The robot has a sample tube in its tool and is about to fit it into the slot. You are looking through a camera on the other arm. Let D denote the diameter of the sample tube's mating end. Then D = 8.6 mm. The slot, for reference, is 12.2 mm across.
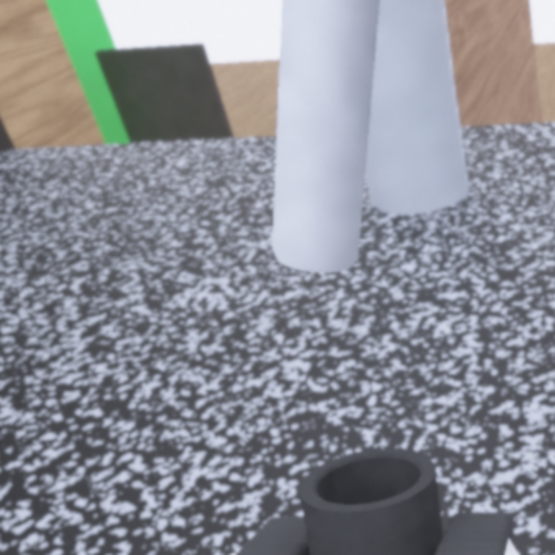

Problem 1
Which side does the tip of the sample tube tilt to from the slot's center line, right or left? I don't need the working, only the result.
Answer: Left
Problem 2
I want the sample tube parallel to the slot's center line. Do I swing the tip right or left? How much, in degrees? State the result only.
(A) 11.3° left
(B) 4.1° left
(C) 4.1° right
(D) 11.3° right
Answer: D
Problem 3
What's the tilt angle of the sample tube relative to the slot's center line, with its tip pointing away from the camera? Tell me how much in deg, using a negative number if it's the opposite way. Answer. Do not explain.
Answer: 8.7
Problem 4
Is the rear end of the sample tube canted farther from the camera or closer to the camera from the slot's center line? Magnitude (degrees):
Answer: Closer, 8.7°
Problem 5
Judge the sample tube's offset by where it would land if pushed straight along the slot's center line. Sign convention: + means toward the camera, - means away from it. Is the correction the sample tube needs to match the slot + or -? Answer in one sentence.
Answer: The correction is -.
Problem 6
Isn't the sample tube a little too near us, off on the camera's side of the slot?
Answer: Yes
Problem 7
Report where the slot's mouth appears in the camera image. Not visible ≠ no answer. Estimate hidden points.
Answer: [368, 477]
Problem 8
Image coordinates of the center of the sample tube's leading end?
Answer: [315, 259]
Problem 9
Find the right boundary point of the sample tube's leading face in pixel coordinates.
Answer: [353, 262]
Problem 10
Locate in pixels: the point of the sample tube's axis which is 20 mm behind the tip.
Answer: [327, 61]
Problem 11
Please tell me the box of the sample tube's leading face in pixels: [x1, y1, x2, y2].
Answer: [276, 247, 353, 272]
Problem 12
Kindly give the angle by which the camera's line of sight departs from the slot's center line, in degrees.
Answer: 63.7°
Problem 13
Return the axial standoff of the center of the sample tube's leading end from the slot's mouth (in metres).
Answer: 0.0273 m
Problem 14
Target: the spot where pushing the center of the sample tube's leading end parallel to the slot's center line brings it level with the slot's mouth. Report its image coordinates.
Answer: [350, 489]
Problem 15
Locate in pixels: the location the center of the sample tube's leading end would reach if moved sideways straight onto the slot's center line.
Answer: [336, 253]
